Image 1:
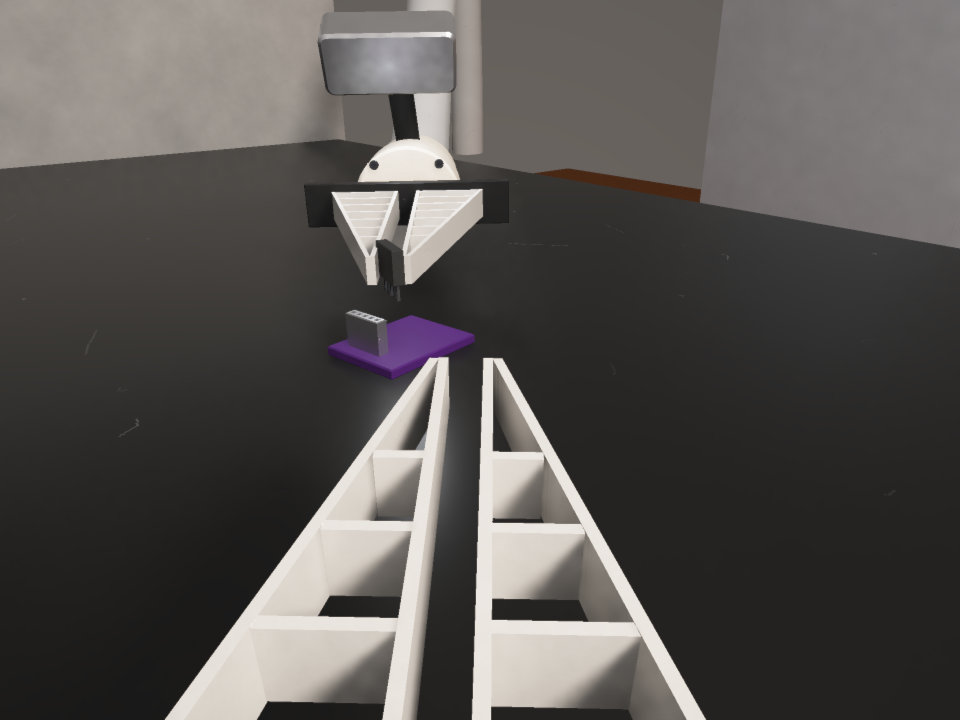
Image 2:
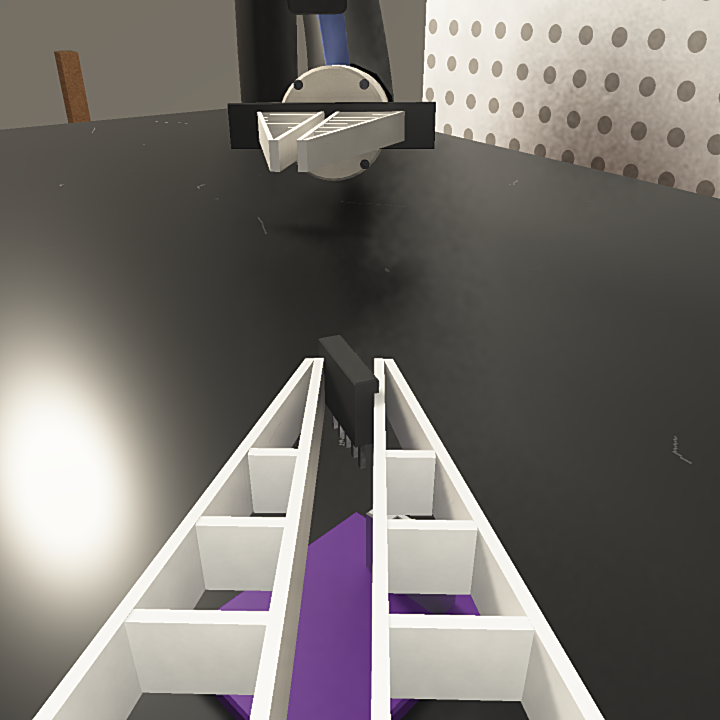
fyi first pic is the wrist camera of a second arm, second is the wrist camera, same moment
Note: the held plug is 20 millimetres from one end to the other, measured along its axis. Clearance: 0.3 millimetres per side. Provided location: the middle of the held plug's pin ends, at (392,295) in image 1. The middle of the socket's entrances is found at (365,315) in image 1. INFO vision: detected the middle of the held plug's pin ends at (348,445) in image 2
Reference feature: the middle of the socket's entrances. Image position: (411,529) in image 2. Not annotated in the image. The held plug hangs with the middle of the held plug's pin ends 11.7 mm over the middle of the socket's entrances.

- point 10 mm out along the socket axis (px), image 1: (363,292)
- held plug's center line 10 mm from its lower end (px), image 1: (390,269)
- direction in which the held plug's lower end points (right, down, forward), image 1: [0.02, 0.91, 0.41]
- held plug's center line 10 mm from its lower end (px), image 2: (347,402)
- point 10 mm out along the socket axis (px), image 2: (413,487)
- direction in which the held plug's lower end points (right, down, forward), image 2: [0.00, 0.87, 0.48]
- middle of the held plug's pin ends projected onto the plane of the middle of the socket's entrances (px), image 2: (348,492)
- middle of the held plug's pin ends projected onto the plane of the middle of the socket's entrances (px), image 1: (394,324)
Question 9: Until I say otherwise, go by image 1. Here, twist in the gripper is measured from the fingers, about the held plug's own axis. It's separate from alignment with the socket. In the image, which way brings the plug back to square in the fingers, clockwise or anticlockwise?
clockwise
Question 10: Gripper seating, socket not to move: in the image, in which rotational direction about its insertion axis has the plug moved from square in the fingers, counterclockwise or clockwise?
Counterclockwise
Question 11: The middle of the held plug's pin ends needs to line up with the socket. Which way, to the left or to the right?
left
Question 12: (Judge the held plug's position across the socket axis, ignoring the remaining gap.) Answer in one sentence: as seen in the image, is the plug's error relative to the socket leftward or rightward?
Its error is rightward.
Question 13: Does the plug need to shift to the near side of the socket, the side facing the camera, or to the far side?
far
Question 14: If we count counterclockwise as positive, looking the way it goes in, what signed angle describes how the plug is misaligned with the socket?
-23.7°
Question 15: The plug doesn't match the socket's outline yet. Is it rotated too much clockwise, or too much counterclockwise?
It's rotated too much clockwise.
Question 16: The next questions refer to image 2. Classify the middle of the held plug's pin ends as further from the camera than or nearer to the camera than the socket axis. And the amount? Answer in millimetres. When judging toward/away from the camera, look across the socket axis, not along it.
10.0 mm further
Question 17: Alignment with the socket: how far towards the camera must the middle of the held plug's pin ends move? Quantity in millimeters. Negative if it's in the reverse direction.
10.0
